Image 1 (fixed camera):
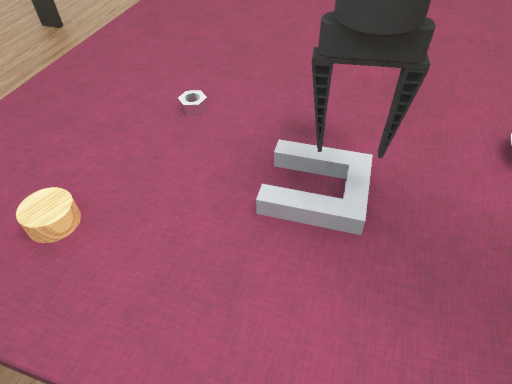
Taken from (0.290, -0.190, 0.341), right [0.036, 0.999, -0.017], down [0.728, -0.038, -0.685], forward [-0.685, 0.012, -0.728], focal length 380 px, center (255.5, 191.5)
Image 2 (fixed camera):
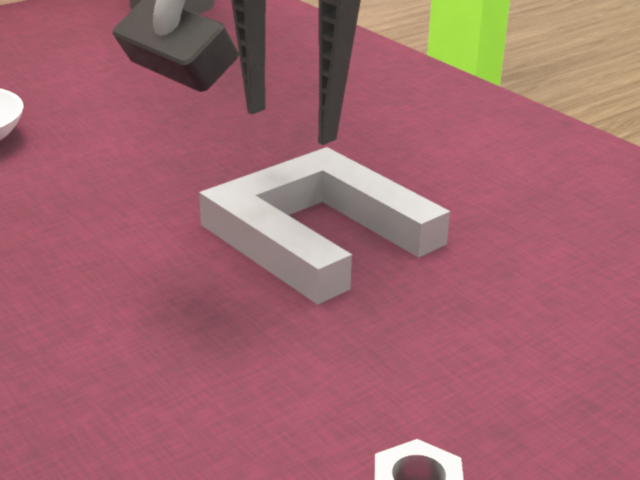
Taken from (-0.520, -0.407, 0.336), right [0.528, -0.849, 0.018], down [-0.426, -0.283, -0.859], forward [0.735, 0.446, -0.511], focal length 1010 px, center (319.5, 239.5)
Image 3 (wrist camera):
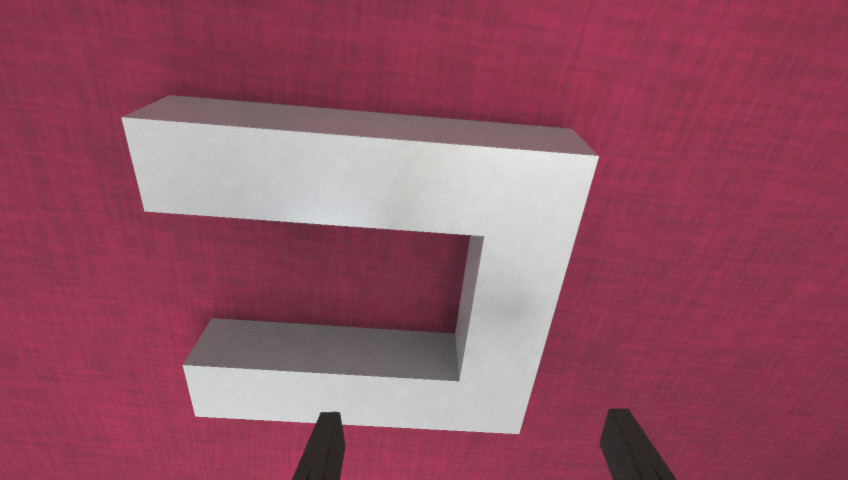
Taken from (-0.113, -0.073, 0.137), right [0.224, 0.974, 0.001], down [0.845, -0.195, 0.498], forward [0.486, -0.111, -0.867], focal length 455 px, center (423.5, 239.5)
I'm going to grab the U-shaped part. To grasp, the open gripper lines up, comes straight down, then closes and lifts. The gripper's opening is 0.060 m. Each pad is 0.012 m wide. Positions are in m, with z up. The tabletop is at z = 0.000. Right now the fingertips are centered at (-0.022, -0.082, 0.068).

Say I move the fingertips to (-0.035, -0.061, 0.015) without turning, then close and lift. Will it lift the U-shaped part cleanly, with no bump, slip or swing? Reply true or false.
true

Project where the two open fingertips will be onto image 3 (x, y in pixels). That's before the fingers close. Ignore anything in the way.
(419, 248) and (611, 246)

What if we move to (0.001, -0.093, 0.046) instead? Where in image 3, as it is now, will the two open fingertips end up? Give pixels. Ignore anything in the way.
(342, 422) and (542, 420)

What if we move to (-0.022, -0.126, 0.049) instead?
(201, 395) and (417, 392)
